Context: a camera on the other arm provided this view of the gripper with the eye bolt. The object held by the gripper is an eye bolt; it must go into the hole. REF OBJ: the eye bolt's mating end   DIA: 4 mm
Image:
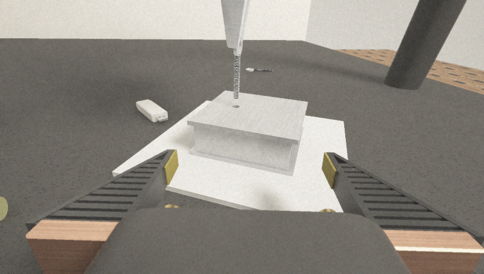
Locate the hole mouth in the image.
x=235, y=106

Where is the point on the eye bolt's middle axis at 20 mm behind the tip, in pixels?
x=237, y=69

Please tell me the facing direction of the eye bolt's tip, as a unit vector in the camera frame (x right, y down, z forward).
[-0.04, 0.88, 0.47]

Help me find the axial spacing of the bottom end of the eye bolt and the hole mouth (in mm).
6

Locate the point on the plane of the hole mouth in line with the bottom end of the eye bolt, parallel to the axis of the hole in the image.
x=236, y=106
